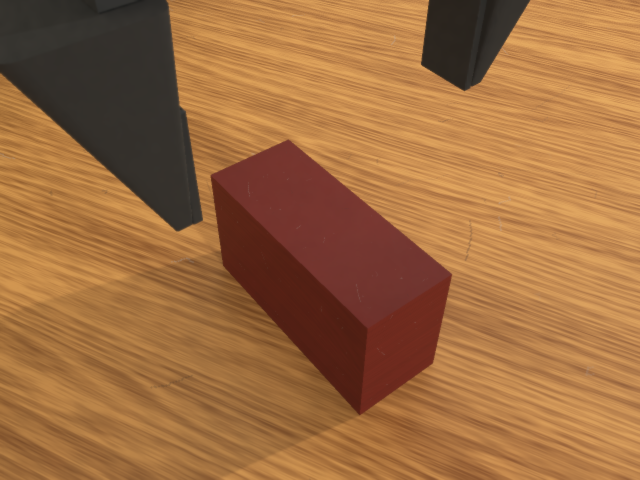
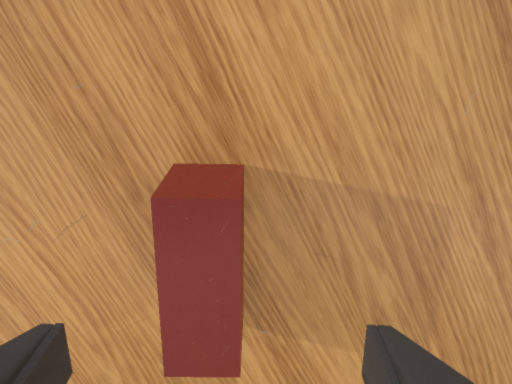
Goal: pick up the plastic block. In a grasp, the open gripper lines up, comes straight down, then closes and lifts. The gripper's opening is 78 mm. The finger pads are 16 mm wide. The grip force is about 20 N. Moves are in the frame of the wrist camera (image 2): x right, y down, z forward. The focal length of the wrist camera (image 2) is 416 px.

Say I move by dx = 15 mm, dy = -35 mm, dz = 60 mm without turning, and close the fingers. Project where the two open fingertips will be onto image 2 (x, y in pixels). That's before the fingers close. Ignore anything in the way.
(172, 207) and (363, 208)

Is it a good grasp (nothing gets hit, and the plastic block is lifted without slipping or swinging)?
No.

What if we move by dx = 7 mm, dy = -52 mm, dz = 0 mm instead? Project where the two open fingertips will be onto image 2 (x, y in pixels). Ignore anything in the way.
(94, 153) and (388, 155)

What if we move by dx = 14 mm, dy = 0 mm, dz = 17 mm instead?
(139, 326) and (394, 327)

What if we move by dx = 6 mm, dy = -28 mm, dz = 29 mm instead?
(126, 230) and (359, 231)
